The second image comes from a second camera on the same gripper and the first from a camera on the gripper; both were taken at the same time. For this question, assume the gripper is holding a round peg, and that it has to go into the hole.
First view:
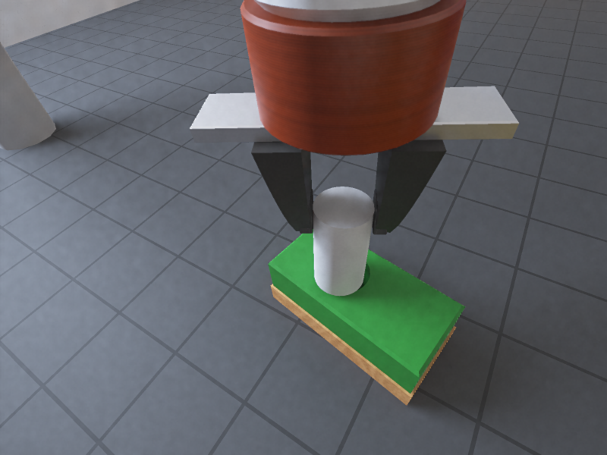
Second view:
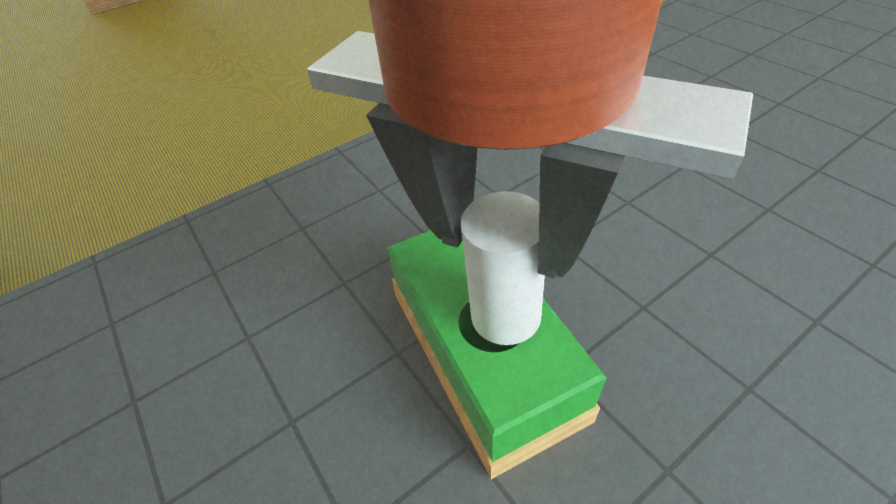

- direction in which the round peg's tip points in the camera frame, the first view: [0.04, 0.69, 0.72]
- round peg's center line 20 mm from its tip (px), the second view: (505, 280)
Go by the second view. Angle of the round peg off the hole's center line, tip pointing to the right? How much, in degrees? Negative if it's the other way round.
1.9
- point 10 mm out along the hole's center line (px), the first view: (345, 259)
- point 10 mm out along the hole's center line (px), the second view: (493, 305)
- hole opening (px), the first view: (345, 271)
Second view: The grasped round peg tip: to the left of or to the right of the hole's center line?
right
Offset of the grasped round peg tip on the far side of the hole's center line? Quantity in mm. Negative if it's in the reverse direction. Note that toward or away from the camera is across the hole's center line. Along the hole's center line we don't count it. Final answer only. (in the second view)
2.2
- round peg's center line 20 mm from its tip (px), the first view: (340, 250)
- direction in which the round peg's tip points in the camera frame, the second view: [0.10, 0.66, 0.74]
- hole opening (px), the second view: (493, 321)
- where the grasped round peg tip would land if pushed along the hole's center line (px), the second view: (505, 317)
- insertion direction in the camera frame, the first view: [0.07, 0.67, 0.74]
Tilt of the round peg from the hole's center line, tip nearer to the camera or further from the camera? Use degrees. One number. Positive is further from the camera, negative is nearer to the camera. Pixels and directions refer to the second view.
0.7
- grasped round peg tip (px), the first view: (338, 274)
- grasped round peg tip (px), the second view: (505, 314)
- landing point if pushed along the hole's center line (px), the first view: (338, 276)
